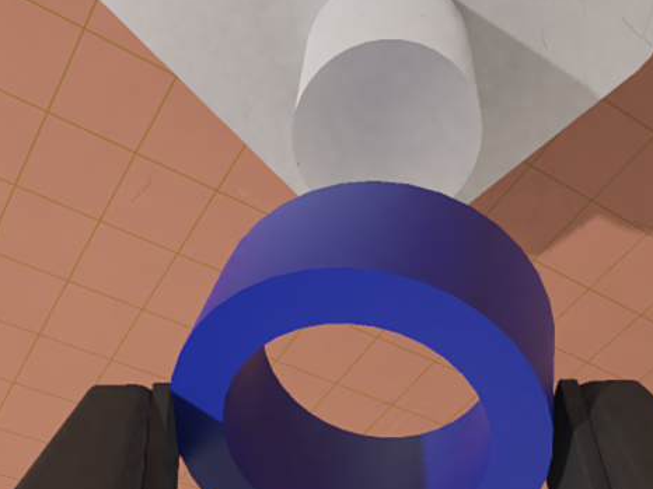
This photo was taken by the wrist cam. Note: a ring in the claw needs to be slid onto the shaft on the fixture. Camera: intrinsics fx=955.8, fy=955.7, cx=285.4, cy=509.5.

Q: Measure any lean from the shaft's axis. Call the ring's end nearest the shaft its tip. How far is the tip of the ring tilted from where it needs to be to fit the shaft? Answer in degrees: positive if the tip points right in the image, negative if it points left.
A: +8°
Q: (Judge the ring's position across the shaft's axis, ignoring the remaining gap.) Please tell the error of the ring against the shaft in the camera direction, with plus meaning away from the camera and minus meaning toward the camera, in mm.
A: +5 mm
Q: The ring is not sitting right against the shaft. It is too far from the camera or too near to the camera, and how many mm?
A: Too far from the camera, by 5 mm.
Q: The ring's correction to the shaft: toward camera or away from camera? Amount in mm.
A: Toward camera, 5 mm.
